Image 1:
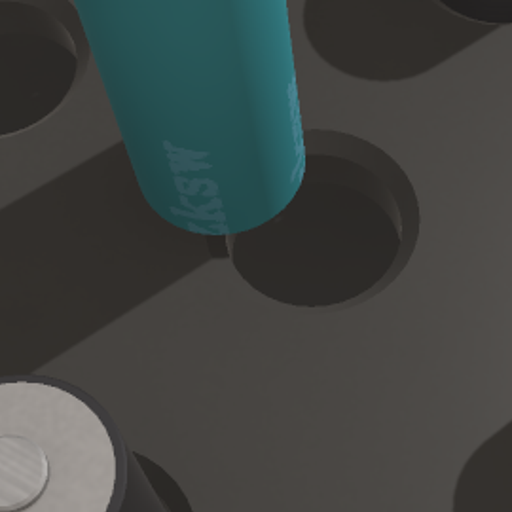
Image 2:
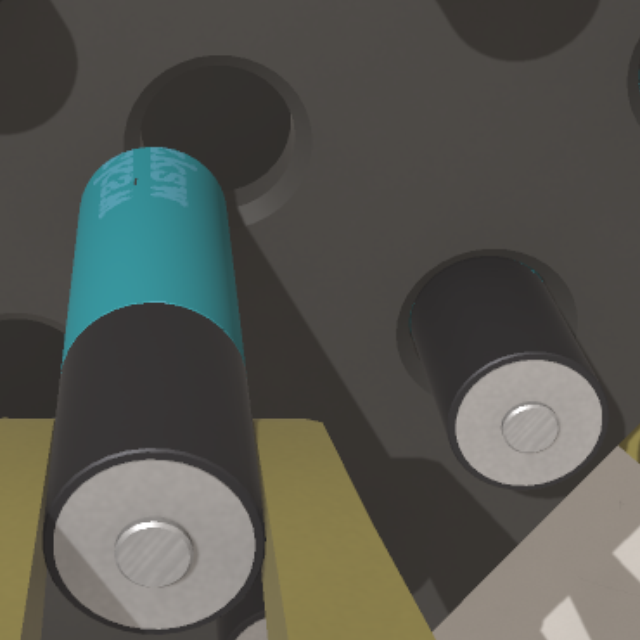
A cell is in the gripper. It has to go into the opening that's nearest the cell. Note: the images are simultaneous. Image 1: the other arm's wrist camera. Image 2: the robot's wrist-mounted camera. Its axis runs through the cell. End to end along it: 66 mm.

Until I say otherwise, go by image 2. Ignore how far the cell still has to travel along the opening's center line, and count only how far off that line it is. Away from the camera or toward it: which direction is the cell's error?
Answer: Away from the camera.

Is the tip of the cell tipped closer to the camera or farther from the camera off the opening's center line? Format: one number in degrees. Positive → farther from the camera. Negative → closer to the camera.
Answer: 0

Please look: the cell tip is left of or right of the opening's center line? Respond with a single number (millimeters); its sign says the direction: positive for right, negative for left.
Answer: -8.4

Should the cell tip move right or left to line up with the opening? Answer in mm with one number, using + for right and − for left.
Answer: 8.4

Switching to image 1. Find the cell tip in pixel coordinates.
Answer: (221, 164)

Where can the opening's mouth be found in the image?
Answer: (312, 218)

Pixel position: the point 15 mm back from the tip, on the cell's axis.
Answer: (200, 73)

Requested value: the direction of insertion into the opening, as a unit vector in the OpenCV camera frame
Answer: [0.00, 0.36, 0.93]

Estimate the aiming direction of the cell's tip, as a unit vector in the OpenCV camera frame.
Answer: [0.00, 0.36, 0.93]

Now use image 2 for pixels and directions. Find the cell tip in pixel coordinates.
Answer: (153, 213)

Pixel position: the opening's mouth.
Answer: (217, 144)

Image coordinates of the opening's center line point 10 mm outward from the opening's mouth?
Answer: (221, 176)

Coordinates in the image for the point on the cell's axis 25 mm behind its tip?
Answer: (153, 310)

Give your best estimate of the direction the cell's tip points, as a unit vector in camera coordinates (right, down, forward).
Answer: [0.02, -0.34, 0.94]

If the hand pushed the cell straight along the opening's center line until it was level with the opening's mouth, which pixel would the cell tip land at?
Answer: (153, 213)

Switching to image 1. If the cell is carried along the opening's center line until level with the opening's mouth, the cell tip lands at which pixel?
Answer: (221, 165)
